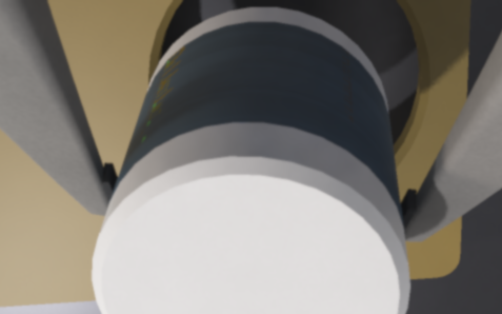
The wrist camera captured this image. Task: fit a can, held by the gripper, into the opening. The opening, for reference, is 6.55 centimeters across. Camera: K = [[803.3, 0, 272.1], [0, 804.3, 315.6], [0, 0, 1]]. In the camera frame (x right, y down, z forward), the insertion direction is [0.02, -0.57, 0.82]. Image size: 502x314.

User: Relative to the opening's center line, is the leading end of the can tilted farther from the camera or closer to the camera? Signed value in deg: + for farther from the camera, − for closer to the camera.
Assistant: -8

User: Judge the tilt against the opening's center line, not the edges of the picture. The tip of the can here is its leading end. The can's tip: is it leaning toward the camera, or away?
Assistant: toward

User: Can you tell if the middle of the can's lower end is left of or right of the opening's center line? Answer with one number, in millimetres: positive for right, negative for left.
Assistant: -4.8

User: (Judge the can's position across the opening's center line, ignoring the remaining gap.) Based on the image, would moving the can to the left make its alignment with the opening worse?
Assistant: Yes

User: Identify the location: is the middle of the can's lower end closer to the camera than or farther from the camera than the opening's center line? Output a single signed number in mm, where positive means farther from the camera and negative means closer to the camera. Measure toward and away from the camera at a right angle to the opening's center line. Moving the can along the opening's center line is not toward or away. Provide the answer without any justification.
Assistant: 2.6

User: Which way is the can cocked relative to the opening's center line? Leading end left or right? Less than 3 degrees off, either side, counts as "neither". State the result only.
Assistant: neither

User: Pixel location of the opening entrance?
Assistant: [288, 91]

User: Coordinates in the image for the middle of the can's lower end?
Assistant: [266, 123]

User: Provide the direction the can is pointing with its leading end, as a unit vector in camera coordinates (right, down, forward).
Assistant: [0.04, -0.68, 0.74]

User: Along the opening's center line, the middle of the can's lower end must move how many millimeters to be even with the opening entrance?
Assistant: 15.1 mm

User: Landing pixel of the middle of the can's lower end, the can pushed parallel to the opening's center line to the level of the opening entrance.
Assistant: [268, 101]
